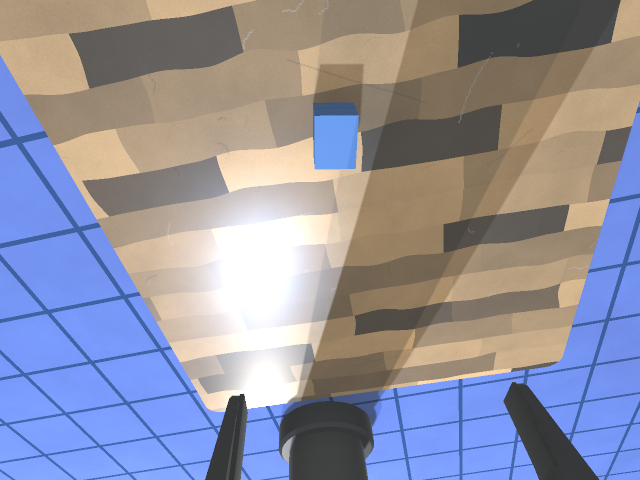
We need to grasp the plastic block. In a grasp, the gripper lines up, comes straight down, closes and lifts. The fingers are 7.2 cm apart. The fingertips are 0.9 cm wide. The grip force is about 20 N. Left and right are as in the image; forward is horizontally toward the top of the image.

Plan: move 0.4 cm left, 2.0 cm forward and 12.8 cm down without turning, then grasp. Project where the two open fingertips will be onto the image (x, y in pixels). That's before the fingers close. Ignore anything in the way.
[260, 149] and [402, 146]

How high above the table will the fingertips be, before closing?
1.8 cm

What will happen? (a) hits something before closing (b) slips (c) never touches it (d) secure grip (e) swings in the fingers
d
